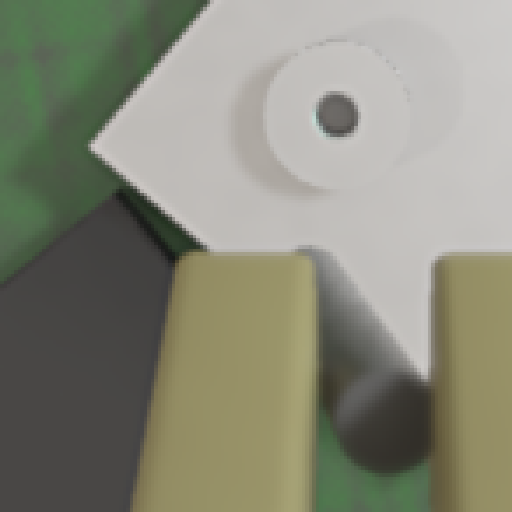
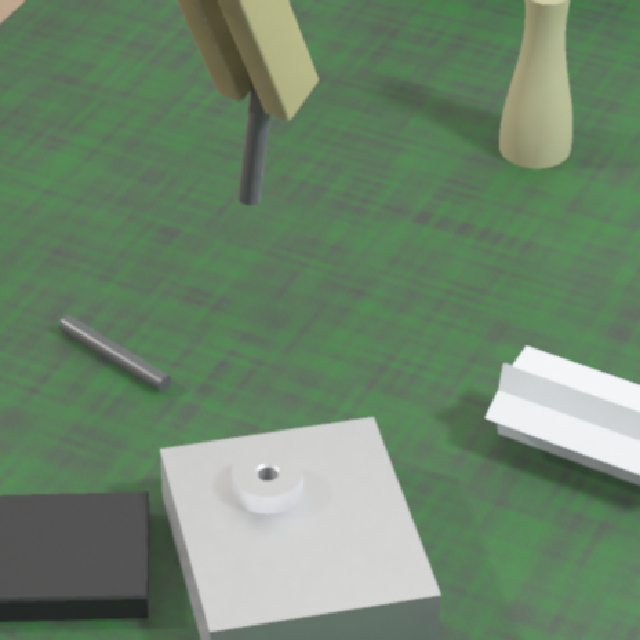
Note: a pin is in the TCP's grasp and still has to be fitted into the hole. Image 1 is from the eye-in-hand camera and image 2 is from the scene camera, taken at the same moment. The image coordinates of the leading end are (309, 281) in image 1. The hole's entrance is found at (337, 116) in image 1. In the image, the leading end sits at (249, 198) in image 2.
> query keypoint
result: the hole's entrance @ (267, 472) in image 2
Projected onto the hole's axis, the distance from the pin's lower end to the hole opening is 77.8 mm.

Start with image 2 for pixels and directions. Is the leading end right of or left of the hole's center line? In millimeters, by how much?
3 mm left

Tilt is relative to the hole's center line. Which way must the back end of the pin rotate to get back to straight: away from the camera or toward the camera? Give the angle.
Away from the camera, 4°

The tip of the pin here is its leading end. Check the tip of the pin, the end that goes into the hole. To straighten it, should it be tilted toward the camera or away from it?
Toward the camera

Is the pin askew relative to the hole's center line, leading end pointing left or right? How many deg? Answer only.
6° left

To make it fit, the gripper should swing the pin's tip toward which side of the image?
Right

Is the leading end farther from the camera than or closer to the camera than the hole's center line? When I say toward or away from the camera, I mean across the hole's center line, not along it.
Closer

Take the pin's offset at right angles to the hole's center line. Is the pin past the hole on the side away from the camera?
No
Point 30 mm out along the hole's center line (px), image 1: (330, 139)
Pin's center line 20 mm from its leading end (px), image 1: (346, 346)
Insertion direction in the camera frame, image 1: [0.00, -0.17, 0.98]
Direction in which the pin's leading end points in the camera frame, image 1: [-0.13, -0.17, 0.98]
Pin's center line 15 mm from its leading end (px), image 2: (256, 139)
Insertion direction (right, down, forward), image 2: [0.02, 0.72, 0.69]
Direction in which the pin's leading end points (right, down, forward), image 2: [-0.08, 0.67, 0.74]
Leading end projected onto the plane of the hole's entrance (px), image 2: (254, 484)
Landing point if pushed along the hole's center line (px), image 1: (336, 160)
